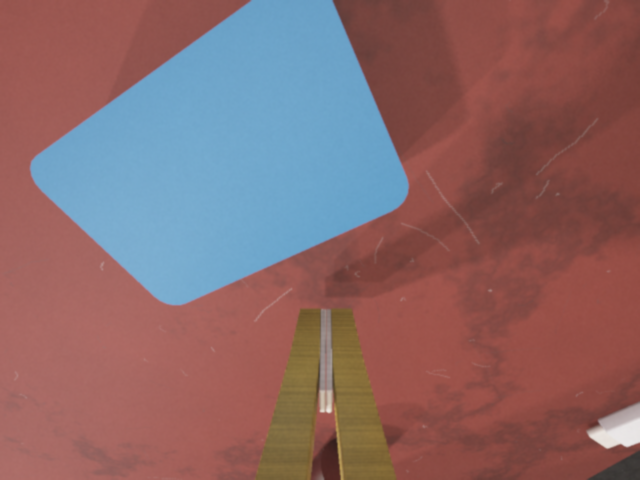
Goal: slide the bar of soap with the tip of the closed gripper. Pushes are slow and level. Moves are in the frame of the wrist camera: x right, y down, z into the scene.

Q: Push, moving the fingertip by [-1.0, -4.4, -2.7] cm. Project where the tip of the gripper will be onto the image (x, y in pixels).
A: [296, 196]

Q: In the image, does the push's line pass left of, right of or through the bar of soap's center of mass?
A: Right of it

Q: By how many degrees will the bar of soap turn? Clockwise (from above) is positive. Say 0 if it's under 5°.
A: -10

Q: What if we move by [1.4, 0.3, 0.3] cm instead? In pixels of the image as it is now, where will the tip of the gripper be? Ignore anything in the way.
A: [361, 324]
